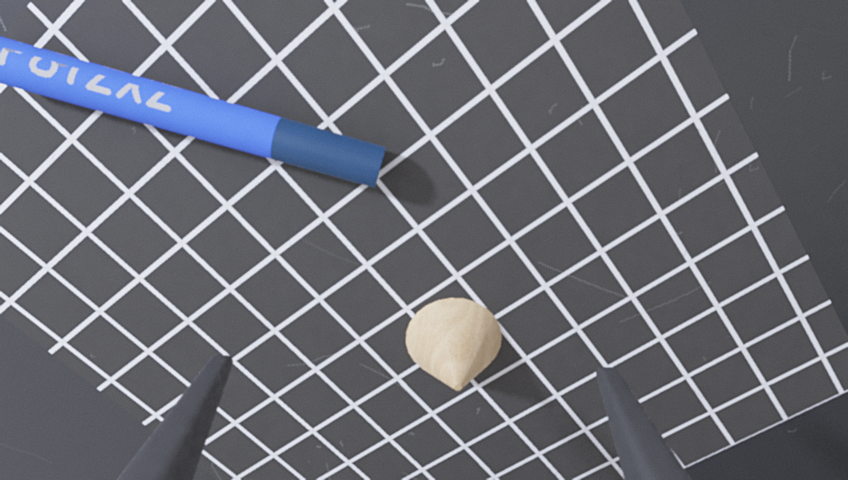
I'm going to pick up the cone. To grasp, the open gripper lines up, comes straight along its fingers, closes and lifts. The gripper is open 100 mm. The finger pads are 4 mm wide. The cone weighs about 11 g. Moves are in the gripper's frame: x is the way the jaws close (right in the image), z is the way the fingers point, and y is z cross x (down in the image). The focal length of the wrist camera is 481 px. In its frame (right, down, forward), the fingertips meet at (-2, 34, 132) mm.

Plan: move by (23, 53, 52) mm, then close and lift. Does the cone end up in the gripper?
No.

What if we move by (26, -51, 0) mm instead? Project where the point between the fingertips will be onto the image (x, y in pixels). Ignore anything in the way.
(545, 217)

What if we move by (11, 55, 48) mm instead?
(441, 353)

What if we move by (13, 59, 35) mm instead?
(447, 383)
